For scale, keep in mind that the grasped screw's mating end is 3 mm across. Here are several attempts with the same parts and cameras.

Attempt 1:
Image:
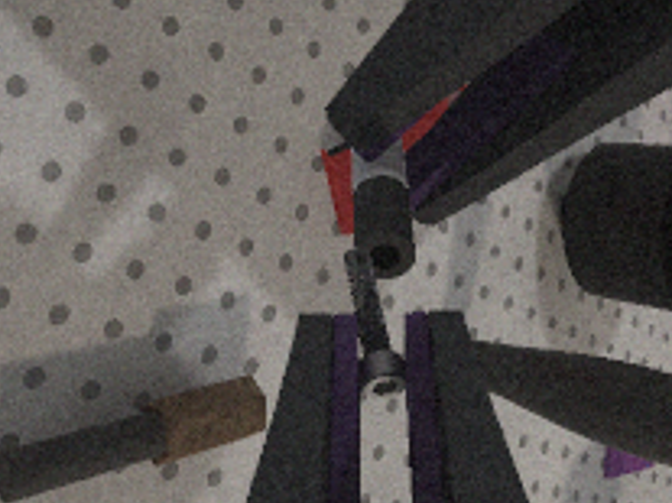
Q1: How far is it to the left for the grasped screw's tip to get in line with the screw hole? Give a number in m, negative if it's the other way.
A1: -0.0032

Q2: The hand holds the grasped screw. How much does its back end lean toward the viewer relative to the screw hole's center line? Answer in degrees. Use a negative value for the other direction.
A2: -9

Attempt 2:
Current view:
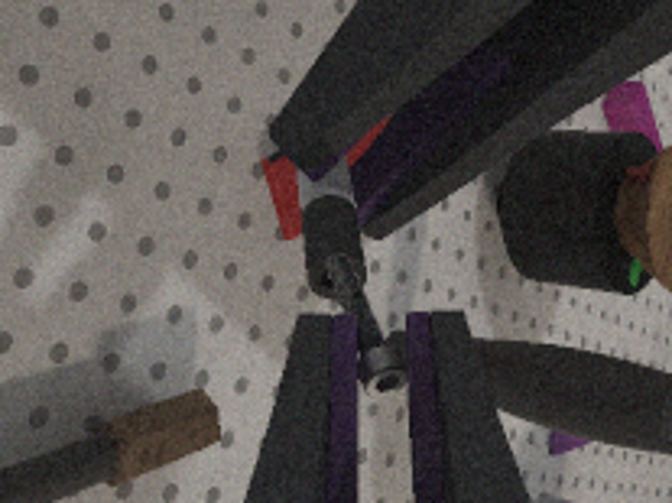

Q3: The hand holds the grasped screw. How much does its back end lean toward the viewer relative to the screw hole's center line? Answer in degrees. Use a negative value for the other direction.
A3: -5

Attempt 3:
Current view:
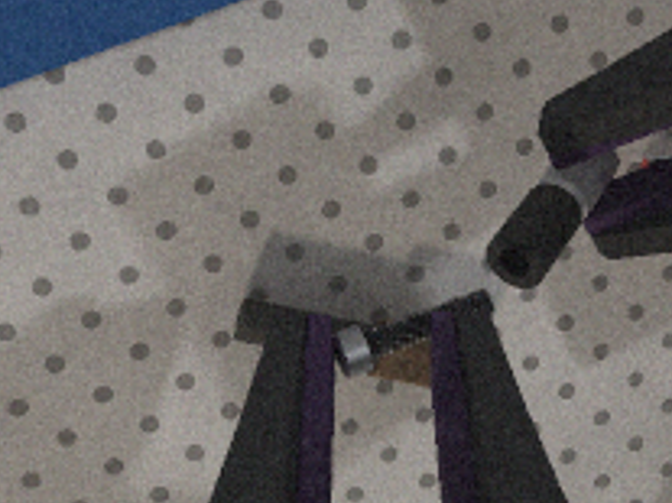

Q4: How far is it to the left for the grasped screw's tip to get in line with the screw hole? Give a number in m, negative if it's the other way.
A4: +0.0002

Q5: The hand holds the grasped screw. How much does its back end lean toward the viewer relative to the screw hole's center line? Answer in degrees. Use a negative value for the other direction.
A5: -17

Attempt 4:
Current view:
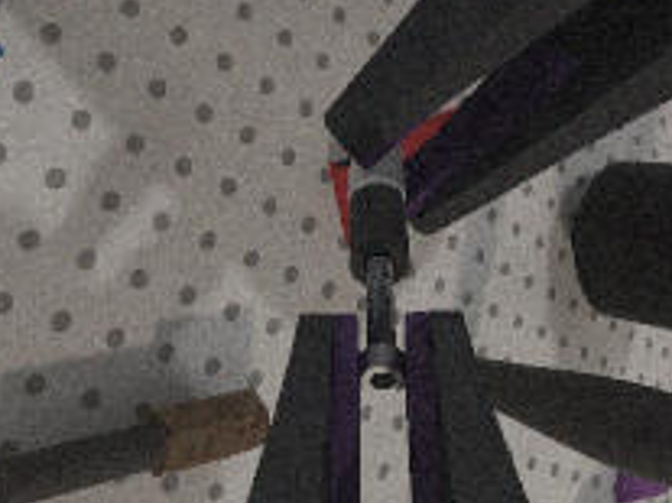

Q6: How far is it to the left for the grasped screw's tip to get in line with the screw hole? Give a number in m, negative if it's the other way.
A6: 0.0000

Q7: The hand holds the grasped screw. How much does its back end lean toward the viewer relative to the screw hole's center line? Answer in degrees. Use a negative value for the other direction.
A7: 0

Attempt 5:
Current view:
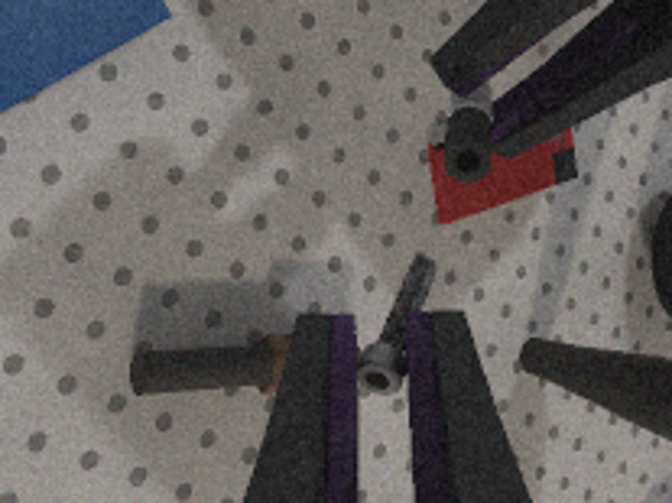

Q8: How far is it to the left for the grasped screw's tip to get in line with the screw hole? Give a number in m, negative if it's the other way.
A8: -0.0044

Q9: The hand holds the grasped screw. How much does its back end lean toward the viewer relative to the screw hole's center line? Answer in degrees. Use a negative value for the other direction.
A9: -7

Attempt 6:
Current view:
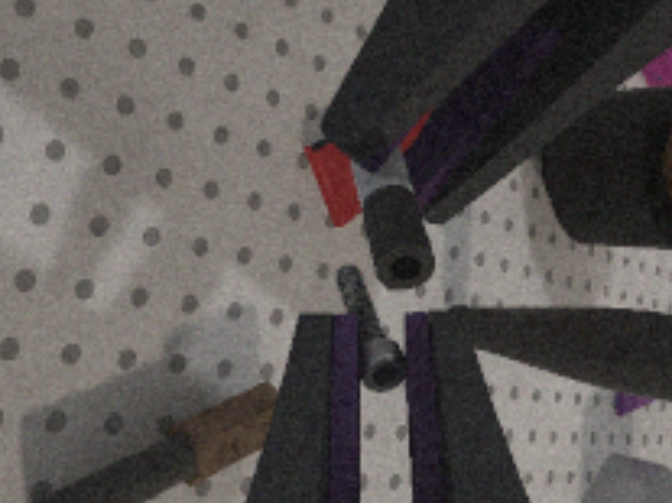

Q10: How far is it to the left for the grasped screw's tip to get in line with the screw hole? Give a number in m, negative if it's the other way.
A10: -0.0066

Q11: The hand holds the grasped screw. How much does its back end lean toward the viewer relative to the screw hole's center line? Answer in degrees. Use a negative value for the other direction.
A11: +8

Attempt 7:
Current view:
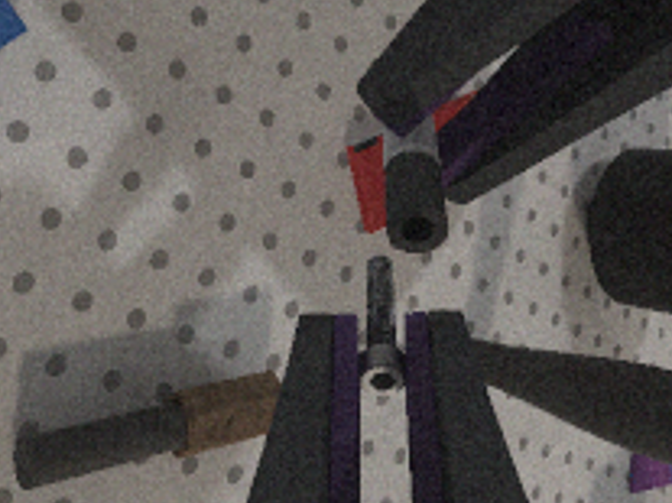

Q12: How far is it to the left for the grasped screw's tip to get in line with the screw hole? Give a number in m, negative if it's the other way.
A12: -0.0044

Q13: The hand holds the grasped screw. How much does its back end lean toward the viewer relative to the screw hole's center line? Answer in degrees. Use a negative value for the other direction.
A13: -1

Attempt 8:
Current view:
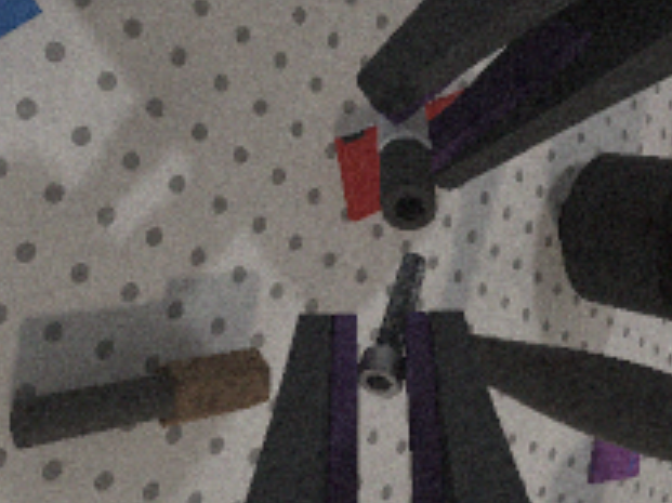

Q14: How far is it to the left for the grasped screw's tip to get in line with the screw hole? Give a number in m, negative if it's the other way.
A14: +0.0002

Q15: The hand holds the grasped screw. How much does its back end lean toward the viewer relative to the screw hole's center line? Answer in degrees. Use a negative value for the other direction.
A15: -4
